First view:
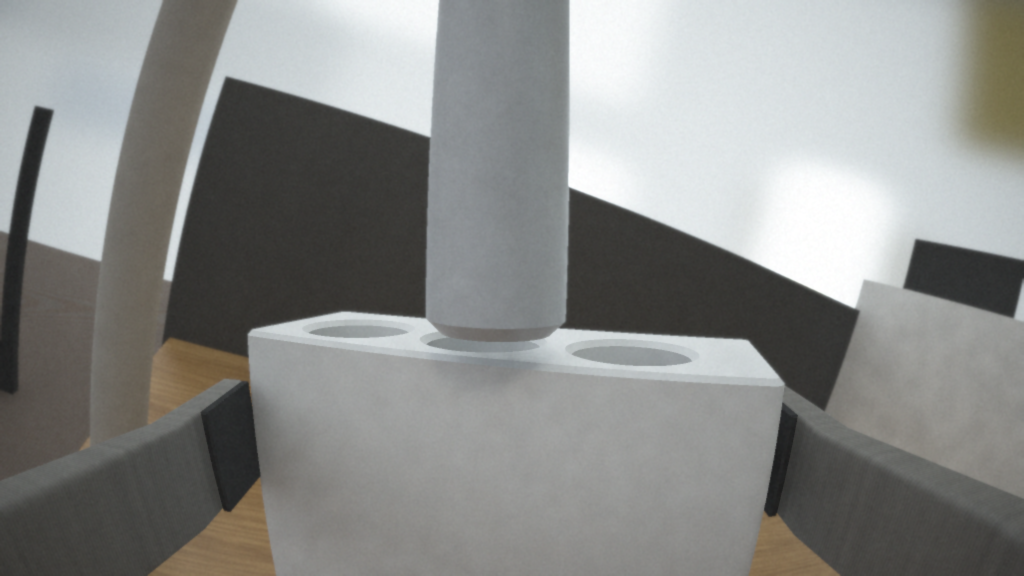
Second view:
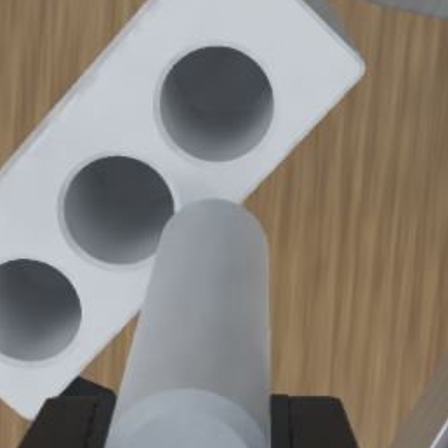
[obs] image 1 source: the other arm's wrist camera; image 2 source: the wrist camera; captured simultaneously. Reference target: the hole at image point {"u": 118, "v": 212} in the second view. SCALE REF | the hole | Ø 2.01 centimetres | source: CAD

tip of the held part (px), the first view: (495, 332)
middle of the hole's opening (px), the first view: (483, 339)
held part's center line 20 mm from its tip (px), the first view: (498, 189)
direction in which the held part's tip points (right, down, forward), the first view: [-0.02, 1.00, 0.07]
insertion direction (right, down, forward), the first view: [-0.03, 1.00, 0.08]
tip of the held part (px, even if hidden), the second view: (214, 249)
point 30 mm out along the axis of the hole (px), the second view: (102, 259)
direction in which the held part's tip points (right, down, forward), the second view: [0.01, -0.40, 0.92]
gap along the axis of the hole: 4.3 mm
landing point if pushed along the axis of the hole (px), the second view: (214, 243)
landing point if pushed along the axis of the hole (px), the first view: (494, 362)
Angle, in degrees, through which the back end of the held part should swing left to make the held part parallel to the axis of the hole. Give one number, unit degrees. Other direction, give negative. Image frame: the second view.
-1
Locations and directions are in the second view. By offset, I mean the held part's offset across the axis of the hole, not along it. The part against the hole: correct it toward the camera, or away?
toward the camera
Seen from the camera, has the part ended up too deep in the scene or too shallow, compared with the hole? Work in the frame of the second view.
Too deep
